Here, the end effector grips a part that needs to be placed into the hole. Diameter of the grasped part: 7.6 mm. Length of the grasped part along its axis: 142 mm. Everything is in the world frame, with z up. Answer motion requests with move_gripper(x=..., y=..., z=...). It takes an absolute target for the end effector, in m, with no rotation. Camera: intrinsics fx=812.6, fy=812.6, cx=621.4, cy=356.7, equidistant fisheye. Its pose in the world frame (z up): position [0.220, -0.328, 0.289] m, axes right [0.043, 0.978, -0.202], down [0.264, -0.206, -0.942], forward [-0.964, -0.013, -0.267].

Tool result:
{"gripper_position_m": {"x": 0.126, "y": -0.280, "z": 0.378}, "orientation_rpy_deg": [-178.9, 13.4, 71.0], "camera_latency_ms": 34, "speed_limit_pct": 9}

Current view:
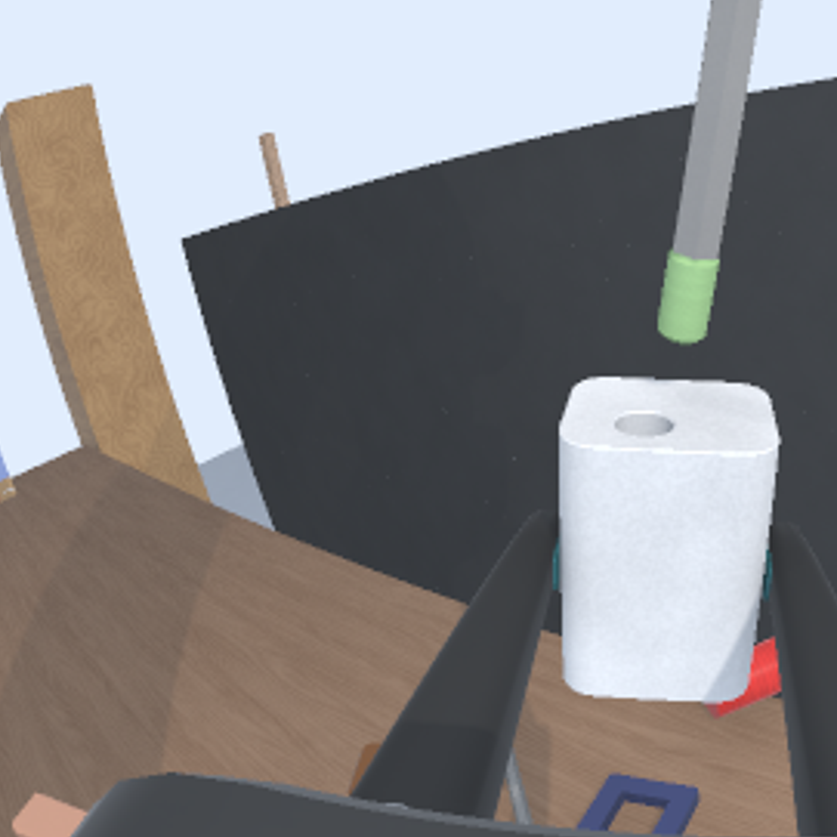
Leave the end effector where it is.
move_gripper(x=0.126, y=-0.280, z=0.378)

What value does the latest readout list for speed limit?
9%
